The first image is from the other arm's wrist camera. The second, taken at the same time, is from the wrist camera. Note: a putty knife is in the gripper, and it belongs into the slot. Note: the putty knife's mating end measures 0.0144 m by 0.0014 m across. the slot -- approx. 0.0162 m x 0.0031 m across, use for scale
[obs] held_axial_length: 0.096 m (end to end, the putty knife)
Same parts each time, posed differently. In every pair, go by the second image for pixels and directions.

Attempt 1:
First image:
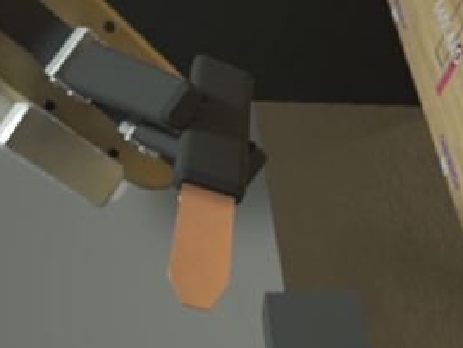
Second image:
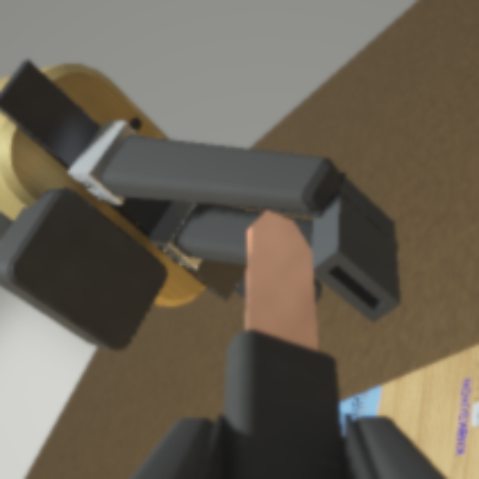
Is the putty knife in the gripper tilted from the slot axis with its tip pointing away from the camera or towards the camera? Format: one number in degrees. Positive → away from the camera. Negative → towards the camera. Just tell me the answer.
-5

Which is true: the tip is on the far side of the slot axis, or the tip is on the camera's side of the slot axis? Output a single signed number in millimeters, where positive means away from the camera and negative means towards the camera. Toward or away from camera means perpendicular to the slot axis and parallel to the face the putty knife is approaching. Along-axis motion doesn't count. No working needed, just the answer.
-19

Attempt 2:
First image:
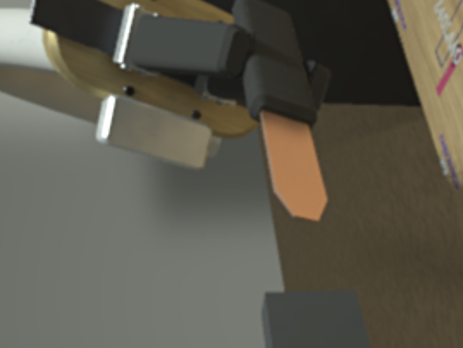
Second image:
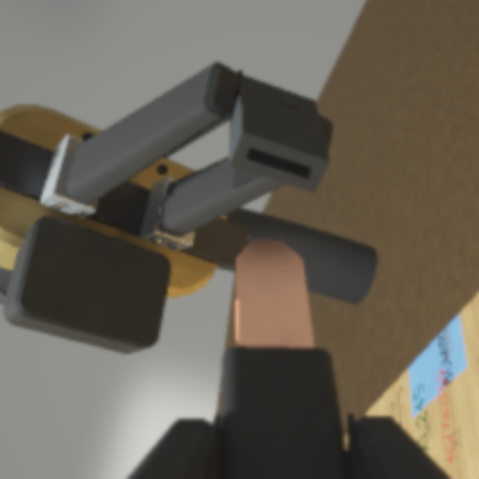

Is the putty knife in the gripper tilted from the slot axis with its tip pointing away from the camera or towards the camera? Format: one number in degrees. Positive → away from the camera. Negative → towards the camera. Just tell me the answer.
0

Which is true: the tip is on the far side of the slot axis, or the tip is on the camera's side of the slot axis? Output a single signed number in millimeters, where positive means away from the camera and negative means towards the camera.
10

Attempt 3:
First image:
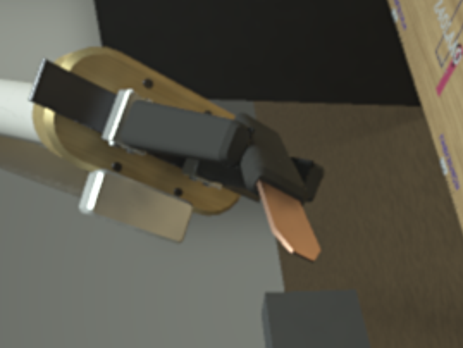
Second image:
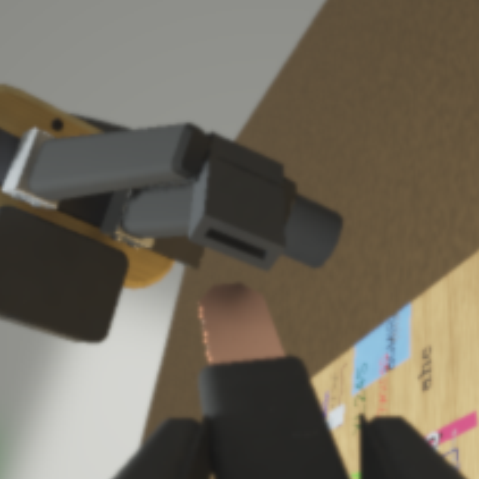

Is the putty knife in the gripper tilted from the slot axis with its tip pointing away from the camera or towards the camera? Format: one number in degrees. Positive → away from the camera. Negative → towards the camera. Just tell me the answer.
18

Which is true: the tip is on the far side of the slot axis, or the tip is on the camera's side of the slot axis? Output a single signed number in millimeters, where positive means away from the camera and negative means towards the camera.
4
